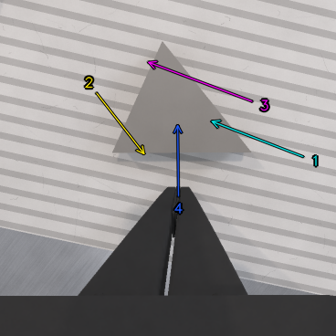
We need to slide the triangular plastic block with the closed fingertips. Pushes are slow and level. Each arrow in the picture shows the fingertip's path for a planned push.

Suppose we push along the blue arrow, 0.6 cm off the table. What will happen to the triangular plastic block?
It slides along with almost no turn.

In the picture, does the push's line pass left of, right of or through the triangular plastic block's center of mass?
Through it

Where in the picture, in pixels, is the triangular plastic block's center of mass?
(176, 114)

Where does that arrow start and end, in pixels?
From (178, 196) to (177, 125)
